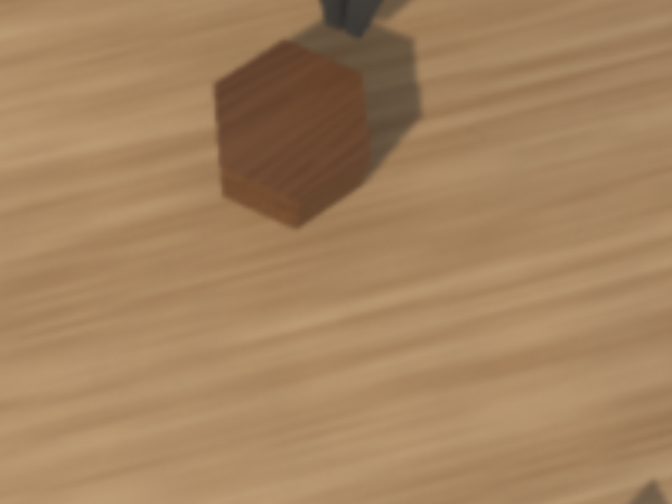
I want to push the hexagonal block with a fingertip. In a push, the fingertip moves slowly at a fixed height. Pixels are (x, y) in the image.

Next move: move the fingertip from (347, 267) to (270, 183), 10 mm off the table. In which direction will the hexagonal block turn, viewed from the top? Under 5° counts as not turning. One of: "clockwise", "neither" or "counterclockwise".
clockwise
